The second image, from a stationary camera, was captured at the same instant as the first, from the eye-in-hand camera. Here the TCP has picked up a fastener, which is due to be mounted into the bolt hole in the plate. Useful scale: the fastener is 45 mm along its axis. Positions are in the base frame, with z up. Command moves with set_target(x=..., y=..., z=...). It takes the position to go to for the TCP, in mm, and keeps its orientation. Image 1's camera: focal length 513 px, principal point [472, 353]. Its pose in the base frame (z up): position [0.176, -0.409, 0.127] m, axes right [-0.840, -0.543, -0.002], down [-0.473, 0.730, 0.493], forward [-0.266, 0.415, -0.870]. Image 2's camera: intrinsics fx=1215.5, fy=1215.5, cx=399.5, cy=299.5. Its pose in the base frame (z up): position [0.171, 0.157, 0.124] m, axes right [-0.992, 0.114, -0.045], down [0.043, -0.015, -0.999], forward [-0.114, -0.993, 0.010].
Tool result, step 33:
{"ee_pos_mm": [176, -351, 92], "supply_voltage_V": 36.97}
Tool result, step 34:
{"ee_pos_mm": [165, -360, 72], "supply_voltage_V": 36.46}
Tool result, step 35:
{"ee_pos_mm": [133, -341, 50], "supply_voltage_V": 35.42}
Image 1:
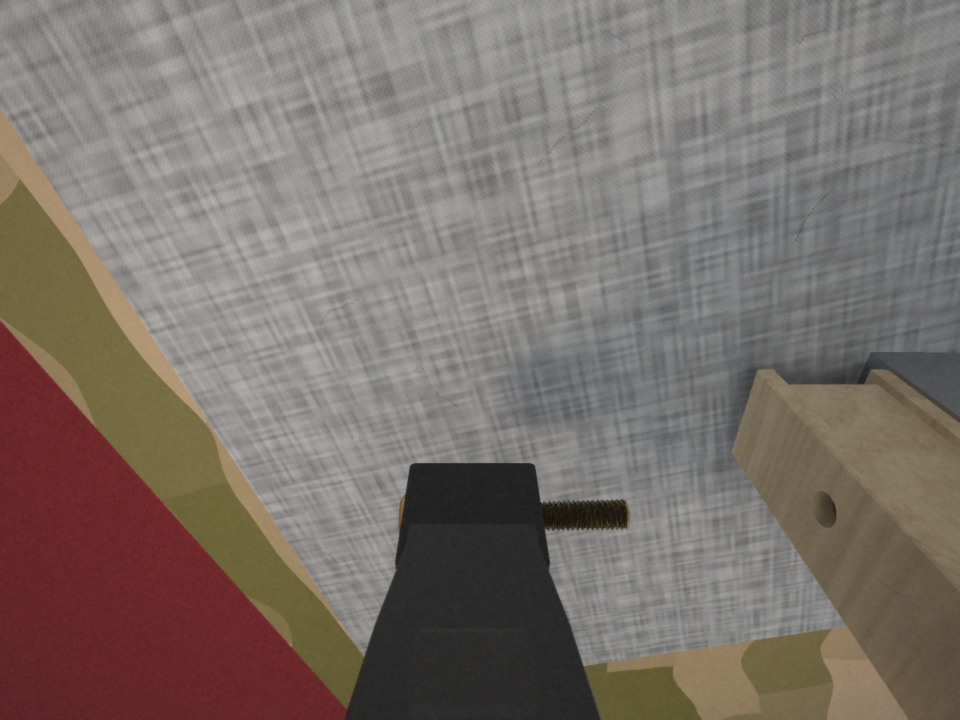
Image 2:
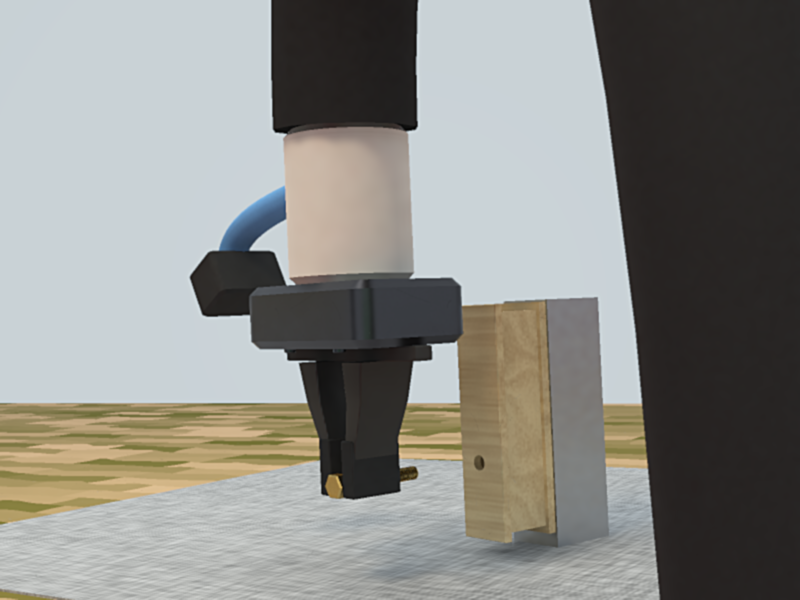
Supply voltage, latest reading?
35.42 V
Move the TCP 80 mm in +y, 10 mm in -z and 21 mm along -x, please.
set_target(x=112, y=-261, z=40)
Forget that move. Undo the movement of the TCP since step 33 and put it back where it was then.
set_target(x=176, y=-351, z=92)
